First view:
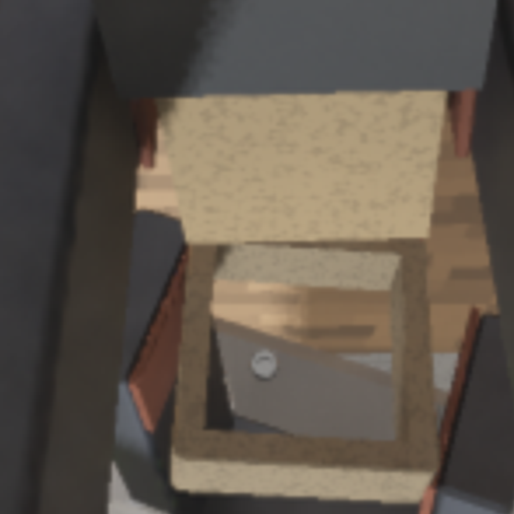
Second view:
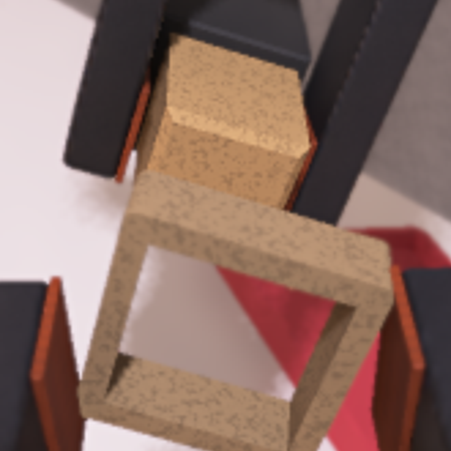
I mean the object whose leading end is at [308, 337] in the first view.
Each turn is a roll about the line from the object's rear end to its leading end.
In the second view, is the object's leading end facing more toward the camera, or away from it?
Away
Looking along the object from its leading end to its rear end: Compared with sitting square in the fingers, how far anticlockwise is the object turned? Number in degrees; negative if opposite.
+18
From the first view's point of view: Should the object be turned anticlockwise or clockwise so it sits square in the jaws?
Clockwise
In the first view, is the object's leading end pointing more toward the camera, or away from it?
Toward
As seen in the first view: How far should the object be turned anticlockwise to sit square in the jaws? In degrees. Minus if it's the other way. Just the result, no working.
-18
